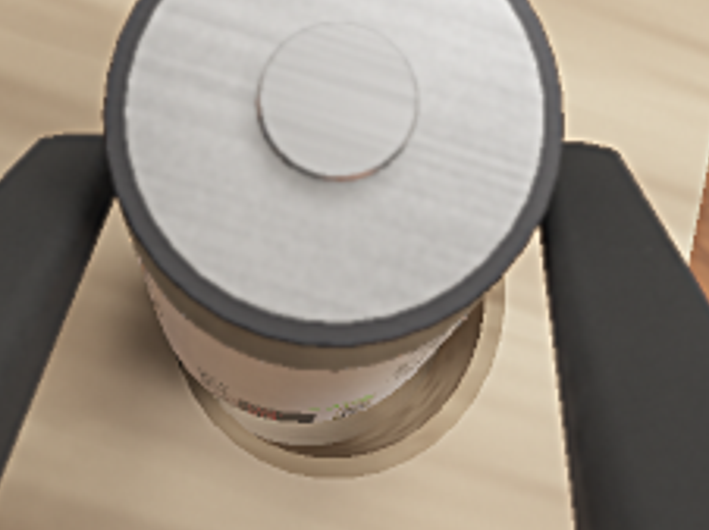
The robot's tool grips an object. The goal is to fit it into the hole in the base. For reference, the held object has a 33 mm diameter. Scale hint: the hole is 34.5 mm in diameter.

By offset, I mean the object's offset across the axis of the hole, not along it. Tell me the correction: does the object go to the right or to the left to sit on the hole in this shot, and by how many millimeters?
To the right, 5 millimeters
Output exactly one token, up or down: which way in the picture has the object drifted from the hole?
up
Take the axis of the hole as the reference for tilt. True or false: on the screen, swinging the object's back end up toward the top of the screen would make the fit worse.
True
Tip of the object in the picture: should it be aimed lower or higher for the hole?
higher
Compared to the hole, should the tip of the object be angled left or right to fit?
Left.
